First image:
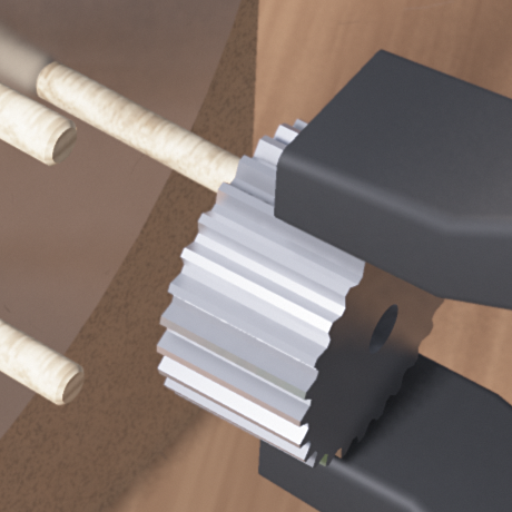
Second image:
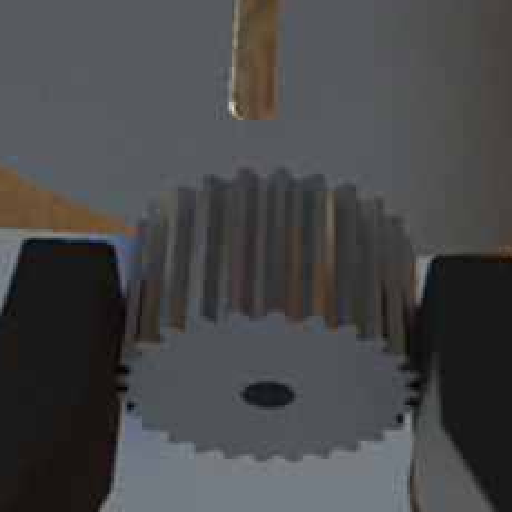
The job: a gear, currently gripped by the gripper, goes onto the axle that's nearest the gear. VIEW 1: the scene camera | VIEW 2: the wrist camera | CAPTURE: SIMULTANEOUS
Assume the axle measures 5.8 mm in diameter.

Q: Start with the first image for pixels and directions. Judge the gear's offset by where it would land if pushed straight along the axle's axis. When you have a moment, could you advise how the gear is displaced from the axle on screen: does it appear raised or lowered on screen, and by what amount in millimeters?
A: Lowered, 1 mm
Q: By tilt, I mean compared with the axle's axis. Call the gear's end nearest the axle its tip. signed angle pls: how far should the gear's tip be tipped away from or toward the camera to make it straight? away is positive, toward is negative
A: +1.7°
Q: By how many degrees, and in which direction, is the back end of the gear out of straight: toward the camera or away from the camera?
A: 1.7°, away from the camera
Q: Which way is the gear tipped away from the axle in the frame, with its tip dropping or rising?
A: dropping
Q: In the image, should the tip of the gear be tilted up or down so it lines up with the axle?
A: up
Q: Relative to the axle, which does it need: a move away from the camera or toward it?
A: toward
